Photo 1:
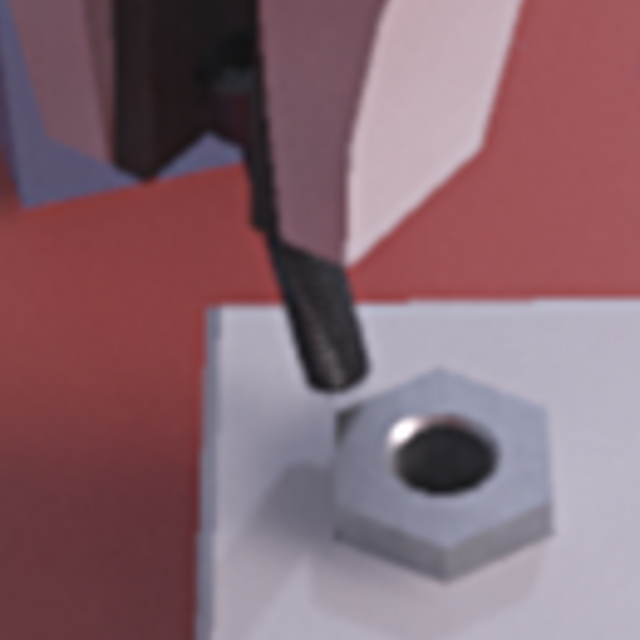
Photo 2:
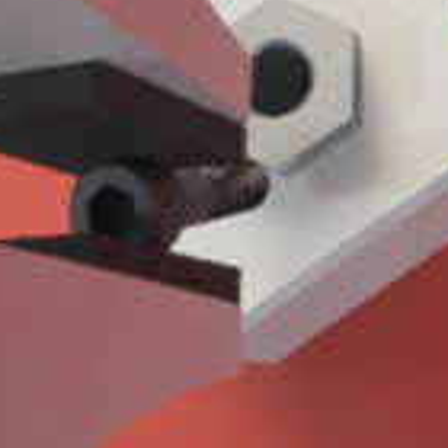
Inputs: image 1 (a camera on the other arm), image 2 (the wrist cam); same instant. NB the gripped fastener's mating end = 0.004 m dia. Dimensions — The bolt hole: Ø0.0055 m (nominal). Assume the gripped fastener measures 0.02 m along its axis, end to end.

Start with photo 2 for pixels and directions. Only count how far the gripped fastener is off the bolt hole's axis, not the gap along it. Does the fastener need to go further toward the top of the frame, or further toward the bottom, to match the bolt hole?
Further toward the top
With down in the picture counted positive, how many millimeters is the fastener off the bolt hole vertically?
8 mm
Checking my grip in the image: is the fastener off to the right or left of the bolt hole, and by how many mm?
Left, 2 mm
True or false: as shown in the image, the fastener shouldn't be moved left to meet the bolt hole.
True
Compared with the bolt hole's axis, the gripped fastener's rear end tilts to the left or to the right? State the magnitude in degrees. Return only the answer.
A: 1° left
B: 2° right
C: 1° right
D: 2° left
D
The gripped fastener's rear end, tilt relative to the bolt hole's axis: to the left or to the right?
left
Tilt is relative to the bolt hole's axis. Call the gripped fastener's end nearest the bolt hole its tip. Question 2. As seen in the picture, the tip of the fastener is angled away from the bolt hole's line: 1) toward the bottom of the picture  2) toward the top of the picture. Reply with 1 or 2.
2
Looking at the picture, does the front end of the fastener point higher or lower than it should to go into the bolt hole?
higher
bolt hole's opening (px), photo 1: x=442, y=454
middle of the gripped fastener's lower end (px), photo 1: x=338, y=375
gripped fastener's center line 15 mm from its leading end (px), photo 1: x=275, y=144
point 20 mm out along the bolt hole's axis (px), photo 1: x=442, y=174
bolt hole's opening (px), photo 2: x=274, y=79
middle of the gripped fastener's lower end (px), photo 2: x=245, y=184
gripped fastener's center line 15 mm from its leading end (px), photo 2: x=153, y=204
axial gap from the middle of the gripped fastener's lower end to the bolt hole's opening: 1 mm
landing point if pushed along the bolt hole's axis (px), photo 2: x=248, y=185
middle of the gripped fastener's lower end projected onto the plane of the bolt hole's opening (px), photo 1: x=338, y=383
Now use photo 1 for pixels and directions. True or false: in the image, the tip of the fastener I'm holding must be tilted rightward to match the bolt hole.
False
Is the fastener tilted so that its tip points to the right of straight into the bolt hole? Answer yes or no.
yes
